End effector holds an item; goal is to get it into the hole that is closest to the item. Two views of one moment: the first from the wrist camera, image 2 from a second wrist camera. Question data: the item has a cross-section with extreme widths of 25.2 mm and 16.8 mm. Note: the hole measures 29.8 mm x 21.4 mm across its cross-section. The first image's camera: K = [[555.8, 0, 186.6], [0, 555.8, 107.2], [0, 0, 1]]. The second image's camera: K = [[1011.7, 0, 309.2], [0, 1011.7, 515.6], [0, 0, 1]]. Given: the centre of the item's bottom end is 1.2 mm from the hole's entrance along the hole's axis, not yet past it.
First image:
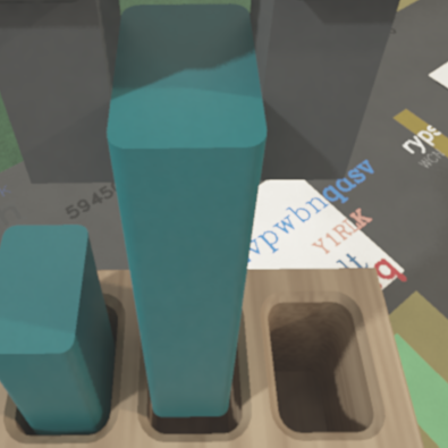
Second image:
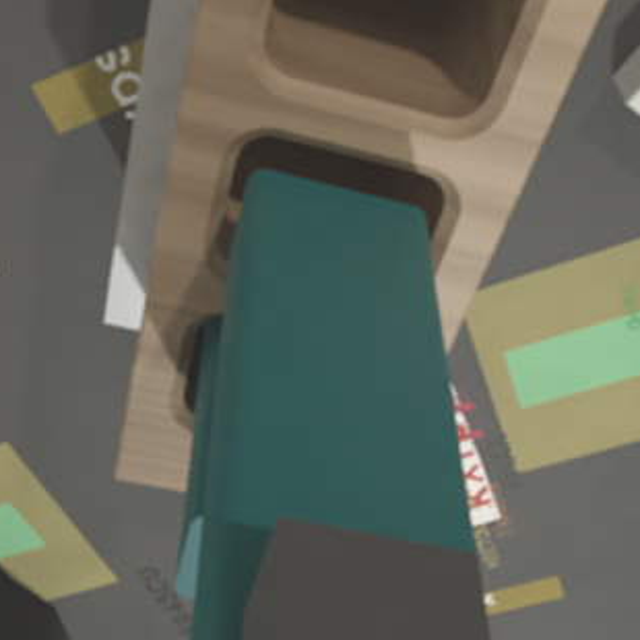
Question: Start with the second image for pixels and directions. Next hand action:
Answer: It's lined up and straight, so guide it straight in.
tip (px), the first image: (189, 356)
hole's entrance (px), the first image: (193, 360)
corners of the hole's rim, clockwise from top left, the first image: (150, 300), (234, 299), (244, 431), (145, 432)
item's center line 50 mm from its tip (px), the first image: (188, 244)
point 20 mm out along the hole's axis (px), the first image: (194, 324)
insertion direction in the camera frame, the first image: [0.00, 0.70, 0.71]
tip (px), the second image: (325, 241)
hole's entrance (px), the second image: (329, 232)
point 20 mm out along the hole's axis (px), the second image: (332, 314)
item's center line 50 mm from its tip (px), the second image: (330, 493)
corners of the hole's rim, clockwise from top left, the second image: (242, 134), (456, 188), (405, 316), (211, 272)
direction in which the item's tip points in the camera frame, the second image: [0.00, -0.72, 0.69]
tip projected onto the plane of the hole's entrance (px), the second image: (325, 237)
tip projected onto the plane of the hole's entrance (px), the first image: (189, 358)
